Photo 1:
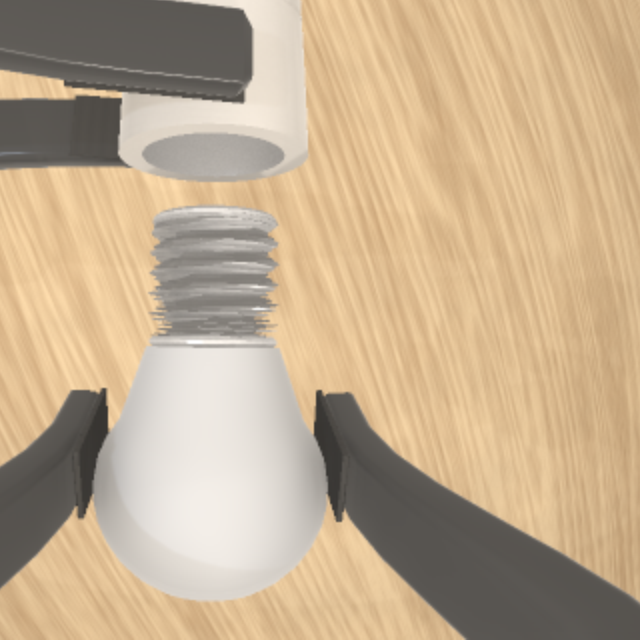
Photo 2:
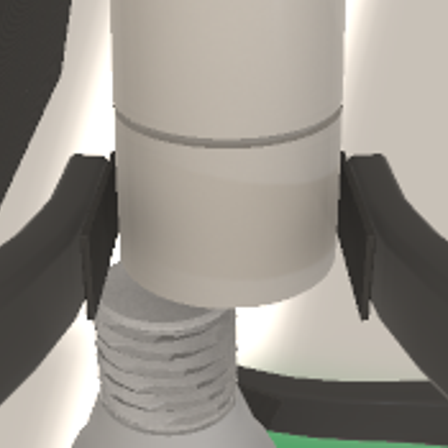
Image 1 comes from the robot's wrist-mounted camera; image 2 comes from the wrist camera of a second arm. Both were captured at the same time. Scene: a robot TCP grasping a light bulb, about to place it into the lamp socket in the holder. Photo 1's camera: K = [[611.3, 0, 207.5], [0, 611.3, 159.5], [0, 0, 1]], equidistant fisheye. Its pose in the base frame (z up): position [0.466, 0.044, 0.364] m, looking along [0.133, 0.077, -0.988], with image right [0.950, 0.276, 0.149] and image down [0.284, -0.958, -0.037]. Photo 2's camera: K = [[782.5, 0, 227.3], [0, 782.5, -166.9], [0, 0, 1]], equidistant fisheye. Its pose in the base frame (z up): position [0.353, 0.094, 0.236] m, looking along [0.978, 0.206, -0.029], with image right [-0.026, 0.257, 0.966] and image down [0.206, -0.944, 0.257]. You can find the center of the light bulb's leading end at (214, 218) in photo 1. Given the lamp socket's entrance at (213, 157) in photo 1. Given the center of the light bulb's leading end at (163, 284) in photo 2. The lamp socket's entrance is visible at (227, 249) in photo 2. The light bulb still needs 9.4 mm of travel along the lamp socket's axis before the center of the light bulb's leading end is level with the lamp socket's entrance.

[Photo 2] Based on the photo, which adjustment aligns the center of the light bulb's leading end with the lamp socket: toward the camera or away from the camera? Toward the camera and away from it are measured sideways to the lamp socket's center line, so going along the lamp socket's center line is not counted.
toward

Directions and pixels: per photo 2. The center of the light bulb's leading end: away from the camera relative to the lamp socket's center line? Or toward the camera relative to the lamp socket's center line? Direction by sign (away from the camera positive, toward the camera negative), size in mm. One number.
3.2

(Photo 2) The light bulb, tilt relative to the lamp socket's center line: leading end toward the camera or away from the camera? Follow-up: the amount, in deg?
0 degrees

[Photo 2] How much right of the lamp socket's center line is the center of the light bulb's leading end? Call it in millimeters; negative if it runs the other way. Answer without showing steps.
-11.1

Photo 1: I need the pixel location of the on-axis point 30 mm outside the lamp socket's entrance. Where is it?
(211, 318)

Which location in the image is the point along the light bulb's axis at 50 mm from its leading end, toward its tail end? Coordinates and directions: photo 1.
(210, 467)

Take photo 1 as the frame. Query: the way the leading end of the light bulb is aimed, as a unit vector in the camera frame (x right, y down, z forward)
[0.02, -0.95, 0.30]

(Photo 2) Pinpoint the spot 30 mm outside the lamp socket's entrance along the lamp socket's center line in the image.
(228, 380)

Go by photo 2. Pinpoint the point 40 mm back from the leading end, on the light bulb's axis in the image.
(171, 440)

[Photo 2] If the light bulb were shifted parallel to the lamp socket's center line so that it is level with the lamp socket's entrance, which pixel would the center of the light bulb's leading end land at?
(161, 240)

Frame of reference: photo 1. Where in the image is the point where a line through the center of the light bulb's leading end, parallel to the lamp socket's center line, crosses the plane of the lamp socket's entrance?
(215, 174)
